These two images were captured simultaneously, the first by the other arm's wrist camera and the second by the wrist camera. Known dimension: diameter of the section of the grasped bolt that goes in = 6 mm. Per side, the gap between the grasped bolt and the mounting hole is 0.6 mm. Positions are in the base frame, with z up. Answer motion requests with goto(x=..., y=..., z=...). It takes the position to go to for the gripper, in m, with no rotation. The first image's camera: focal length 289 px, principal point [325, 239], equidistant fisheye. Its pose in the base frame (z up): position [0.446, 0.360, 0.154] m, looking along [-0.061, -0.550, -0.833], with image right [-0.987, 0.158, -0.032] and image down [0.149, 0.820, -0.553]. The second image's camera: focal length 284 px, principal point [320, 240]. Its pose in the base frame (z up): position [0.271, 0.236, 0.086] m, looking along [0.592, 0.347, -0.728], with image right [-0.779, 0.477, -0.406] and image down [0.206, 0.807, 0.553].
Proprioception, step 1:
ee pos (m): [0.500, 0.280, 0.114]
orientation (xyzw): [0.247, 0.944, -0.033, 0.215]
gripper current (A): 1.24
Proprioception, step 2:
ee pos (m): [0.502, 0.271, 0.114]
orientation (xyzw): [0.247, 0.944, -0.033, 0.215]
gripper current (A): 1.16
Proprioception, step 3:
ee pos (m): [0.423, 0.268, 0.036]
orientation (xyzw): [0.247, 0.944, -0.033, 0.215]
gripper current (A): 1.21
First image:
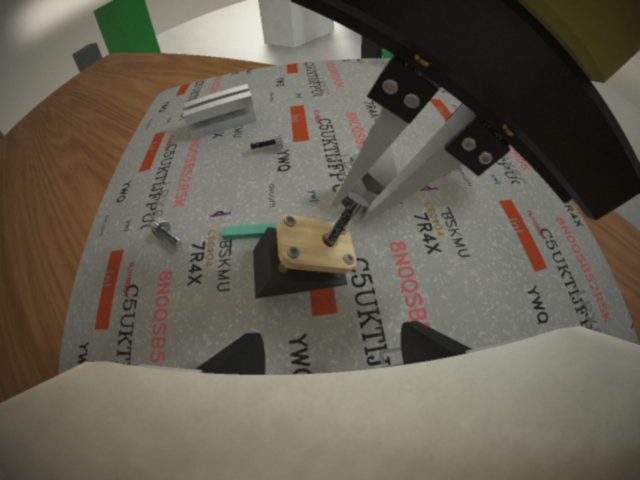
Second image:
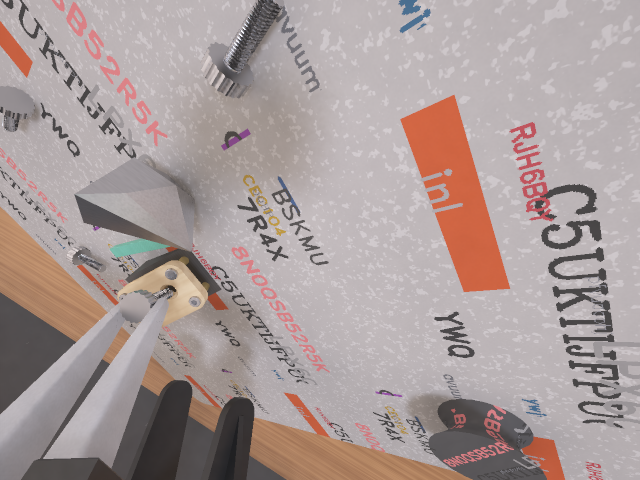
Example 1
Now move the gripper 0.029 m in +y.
goto(x=0.423, y=0.297, z=0.036)

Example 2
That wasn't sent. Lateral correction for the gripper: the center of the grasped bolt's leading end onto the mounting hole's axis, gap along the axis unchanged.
goto(x=0.423, y=0.268, z=0.036)
